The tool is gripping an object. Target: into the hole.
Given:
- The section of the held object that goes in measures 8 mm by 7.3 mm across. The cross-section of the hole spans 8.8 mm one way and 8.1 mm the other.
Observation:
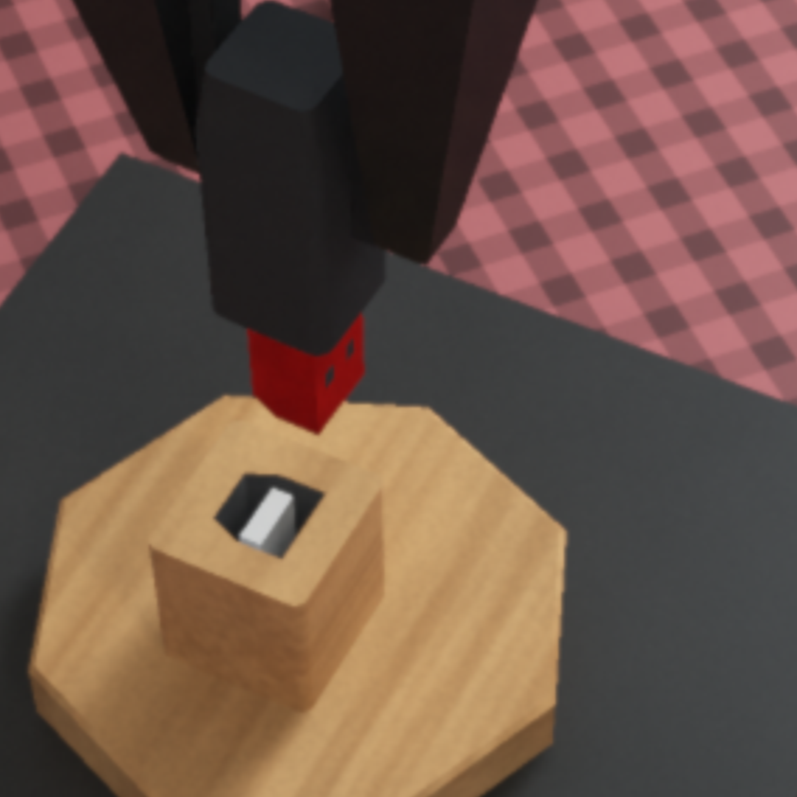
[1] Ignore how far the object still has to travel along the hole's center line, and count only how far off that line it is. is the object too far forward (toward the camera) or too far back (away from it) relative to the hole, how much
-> too far forward, 2 mm
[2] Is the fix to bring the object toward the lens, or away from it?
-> Away from the lens, 2 mm.
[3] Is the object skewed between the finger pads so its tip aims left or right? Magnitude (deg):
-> 0.0°
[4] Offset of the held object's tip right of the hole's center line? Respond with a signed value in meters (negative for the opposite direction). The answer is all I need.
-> 0.004
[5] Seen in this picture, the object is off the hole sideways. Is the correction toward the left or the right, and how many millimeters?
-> Toward the left, 4 mm
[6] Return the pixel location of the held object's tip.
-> (305, 391)
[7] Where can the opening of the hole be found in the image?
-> (266, 510)
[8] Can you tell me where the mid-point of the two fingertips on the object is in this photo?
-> (301, 198)
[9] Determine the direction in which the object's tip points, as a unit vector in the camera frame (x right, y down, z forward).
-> [0.00, 0.53, 0.85]
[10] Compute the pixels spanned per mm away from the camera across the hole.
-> 8.4
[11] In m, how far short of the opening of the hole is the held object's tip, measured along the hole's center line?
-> 0.019 m
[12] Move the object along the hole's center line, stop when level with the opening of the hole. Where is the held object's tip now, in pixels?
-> (313, 528)
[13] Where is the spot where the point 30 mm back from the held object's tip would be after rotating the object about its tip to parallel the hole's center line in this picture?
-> (290, 134)
